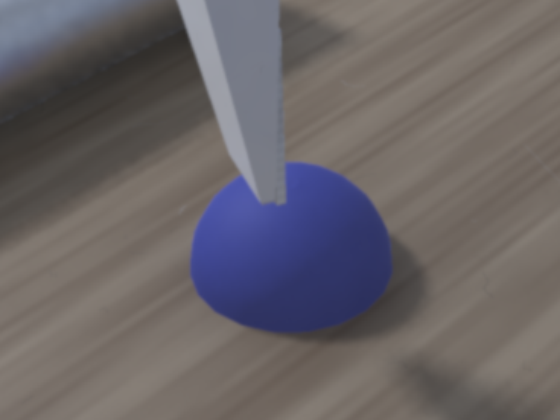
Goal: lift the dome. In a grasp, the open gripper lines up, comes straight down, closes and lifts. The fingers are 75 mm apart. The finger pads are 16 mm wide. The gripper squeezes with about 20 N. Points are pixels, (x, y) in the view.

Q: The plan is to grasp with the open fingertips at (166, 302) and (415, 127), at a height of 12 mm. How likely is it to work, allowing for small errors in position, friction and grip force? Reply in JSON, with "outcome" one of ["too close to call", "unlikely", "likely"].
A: {"outcome": "too close to call"}
